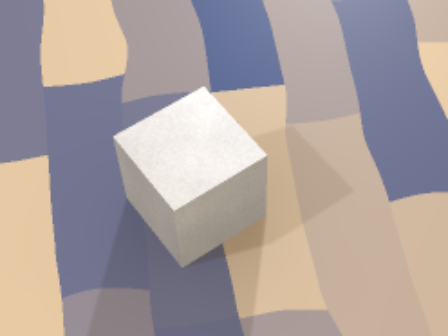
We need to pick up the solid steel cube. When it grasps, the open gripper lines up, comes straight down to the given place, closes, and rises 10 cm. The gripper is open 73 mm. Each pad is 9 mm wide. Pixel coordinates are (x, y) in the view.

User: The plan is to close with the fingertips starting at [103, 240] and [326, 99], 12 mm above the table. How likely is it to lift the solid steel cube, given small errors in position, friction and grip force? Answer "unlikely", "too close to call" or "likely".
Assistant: likely
